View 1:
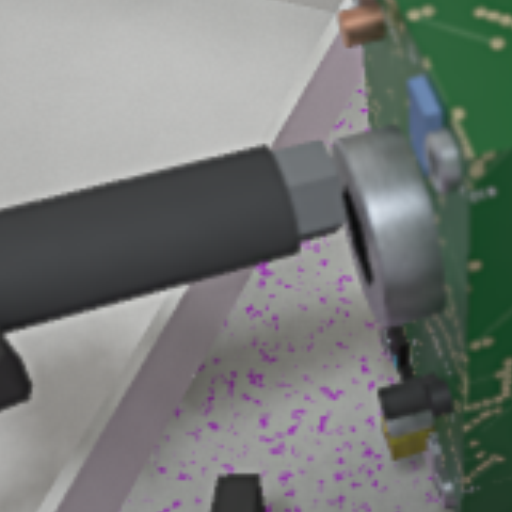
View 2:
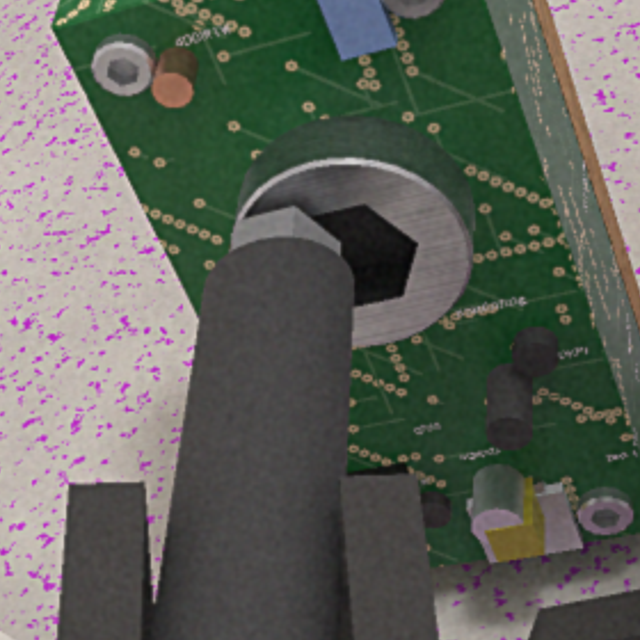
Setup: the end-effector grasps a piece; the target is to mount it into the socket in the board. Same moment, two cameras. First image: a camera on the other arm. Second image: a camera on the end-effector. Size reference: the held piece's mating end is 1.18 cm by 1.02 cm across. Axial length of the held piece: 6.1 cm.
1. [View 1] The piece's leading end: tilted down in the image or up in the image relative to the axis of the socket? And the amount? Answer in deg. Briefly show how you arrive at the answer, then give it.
Leading end at (330,186)
30 mm back along its center line: (82,250)
If it were straight, that would be at (84,251)
The difference has a component of 0.2 px down in the image
At about 8.88 px/mm, that's 0.2 / 8.88 = 0.0 mm
Its tail end leans asin(0.0 / 30) = 0° that way
Final answer: 0 degrees

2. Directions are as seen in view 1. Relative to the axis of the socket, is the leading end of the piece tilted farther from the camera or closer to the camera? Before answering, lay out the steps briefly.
If it were straight, the piece would be seen about 83° from end-on
It's seen about 77° from end-on
Its tail end leans 83 - 77 = 6° closer to the camera, so its leading end points farther from the camera
Final answer: farther

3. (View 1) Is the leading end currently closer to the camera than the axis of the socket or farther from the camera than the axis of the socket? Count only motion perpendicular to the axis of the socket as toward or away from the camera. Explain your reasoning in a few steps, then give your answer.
View 1: leading end at (330,186), socket at (357,236)
View 2: leading end at (282,254), socket at (350,258)
Let g be the gap along the axis, d the offset away from view 1's camera, and s the offset downward in view 1
s ≈ -6.5 mm
In view 1 it looks 1.6 mm out along the axis: 0.99 g + 0.13 d = 1.6
In view 2 it looks 0.3 mm out along the axis: 0.63 g + 0.74 d + 0.23 s = 0.3
Solving: g = 1.5 mm, d = 1.2 mm
Final answer: farther

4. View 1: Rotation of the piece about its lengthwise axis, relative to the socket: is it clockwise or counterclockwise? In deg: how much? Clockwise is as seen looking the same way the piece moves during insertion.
clockwise, 2 degrees
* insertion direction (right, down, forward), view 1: [0.95, -0.28, 0.12]
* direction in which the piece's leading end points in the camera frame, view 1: [0.93, -0.29, 0.23]
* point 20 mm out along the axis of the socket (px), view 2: (334,399)
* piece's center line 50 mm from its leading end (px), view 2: (246,613)
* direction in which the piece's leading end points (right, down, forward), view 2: [0.10, -0.59, 0.80]
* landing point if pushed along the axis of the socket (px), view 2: (283,245)
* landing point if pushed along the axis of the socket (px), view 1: (342,183)
